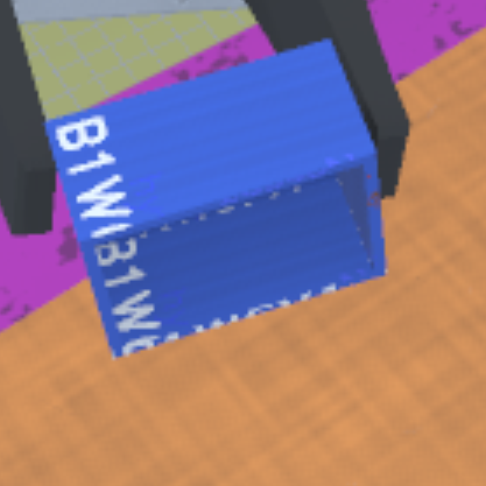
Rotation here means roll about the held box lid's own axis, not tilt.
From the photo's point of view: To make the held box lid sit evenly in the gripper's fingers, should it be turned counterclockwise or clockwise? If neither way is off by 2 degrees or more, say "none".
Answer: Clockwise
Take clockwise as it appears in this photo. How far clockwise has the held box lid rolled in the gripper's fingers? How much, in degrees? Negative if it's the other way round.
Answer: -16
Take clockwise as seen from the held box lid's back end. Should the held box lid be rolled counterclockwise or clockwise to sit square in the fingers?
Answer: Counterclockwise
